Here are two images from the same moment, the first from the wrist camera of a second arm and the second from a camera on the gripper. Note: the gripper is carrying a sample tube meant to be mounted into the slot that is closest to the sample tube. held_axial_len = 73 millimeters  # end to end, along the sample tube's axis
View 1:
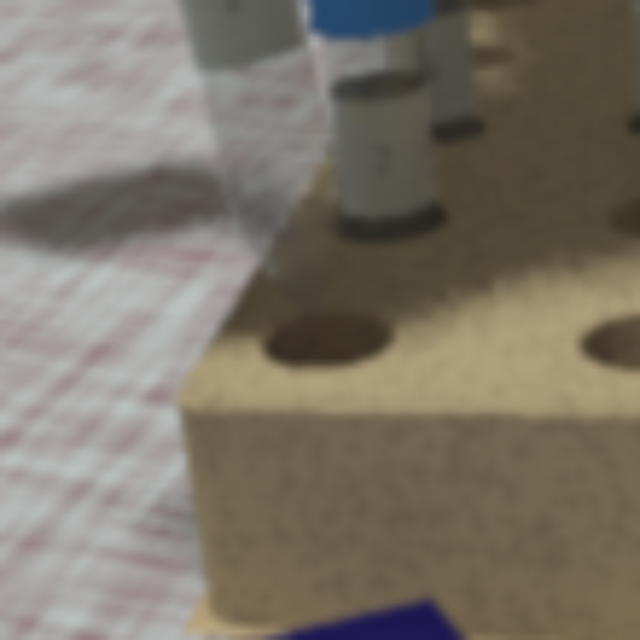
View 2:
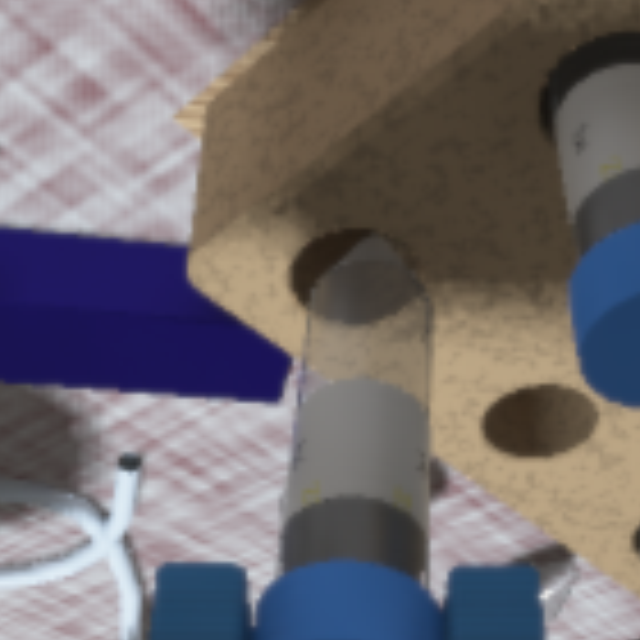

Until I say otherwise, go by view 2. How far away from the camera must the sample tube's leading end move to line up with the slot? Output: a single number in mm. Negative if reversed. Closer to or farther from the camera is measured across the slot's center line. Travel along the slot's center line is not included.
7.5
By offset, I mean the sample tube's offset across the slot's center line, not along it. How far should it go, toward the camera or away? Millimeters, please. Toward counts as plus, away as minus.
-7.5 mm
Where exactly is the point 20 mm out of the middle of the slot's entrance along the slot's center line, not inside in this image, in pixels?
(355, 389)
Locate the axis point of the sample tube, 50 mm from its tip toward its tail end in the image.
(356, 520)
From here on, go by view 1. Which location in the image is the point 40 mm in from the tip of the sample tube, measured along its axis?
(244, 24)
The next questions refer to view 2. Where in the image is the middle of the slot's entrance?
(355, 281)
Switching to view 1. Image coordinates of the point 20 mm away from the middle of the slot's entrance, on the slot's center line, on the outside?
(313, 200)
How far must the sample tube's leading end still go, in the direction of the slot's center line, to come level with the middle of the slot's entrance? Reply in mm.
1.5 mm
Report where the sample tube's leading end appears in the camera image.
(312, 307)
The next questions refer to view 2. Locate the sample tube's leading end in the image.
(374, 248)
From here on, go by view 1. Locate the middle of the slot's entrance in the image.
(328, 338)
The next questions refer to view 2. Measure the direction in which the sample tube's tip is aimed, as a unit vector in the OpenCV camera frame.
[0.07, -0.69, 0.72]
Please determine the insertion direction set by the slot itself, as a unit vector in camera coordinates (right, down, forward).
[0.01, -0.78, 0.62]
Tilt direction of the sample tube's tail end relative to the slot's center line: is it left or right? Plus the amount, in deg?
left, 3°
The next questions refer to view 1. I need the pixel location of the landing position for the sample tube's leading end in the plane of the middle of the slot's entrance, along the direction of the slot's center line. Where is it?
(313, 317)
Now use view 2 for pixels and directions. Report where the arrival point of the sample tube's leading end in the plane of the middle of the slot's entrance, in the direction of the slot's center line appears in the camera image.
(374, 240)
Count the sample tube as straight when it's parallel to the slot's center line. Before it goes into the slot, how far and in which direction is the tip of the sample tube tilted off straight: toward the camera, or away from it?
8° away from the camera
